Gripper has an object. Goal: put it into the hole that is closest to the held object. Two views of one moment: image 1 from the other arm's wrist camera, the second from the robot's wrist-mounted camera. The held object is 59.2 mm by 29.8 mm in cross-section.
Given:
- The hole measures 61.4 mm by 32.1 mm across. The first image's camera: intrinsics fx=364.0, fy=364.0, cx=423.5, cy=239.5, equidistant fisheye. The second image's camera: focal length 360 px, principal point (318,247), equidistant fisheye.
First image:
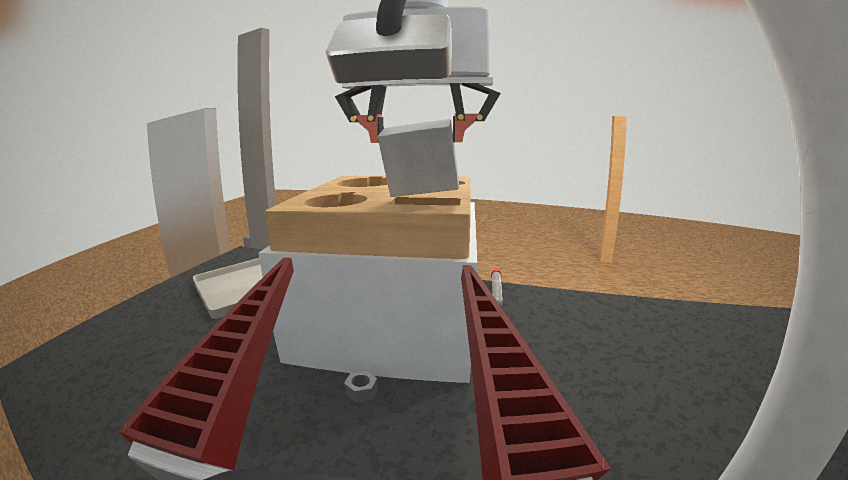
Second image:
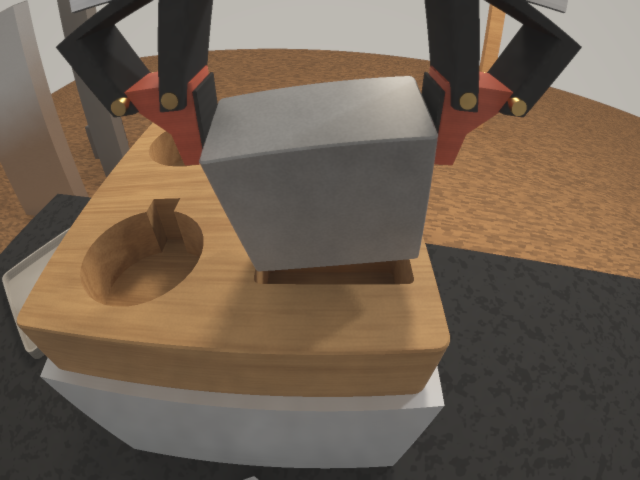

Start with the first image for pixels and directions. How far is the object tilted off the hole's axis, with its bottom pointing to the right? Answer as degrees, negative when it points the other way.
8.9

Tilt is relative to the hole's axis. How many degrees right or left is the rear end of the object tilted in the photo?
8.9° left.

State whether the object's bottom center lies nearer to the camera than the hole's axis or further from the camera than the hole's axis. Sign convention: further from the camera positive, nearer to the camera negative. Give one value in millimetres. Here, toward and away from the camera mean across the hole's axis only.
-1.2

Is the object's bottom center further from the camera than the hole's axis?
No

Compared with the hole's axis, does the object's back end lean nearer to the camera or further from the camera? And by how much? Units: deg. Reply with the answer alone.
Nearer, 11.9 degrees

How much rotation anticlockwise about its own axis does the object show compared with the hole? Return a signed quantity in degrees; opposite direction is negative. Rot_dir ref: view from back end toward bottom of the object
0.4
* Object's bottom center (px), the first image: (425,187)
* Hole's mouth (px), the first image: (425,201)
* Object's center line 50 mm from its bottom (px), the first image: (415,132)
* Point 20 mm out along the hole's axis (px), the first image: (425,178)
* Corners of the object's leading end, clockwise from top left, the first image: (396,184), (458,177), (458,189), (390,197)
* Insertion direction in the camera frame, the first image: [0.01, 0.95, 0.31]
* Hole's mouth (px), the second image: (333,254)
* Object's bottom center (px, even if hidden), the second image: (334,231)
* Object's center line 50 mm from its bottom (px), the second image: (316,124)
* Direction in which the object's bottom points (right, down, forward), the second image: [0.13, 0.55, 0.83]
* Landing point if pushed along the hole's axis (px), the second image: (333,256)
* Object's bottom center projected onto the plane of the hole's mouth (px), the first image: (425,201)
